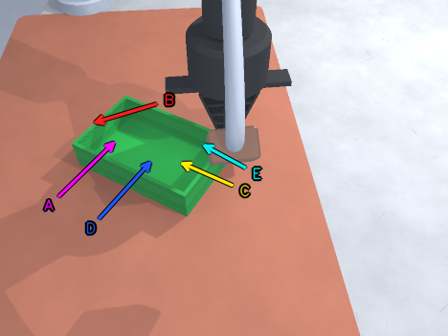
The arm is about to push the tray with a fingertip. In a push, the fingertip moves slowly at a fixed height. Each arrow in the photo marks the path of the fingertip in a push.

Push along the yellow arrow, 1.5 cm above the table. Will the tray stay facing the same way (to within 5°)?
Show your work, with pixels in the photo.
The push goes from (232, 185) to (182, 163).
In the photo, it goes mostly left.
The center of mass is at (154, 154).
The push's line passes through the center of mass.
Pushing left, through the center of mass, slides it with almost no turn.
Answer: Yes
